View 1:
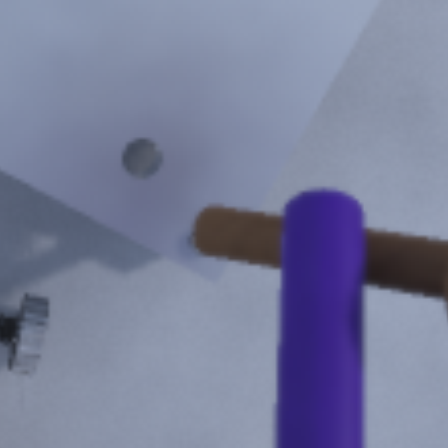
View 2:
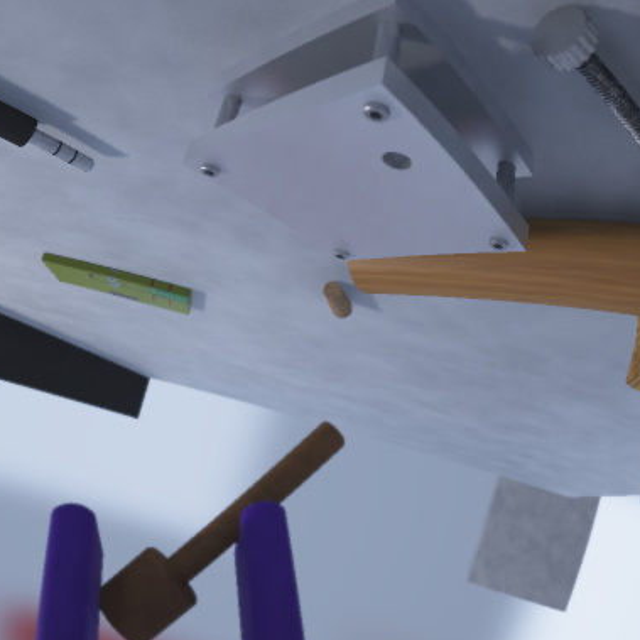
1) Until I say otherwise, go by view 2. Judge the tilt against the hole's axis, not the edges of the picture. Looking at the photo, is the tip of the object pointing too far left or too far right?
It's pointing too far right.
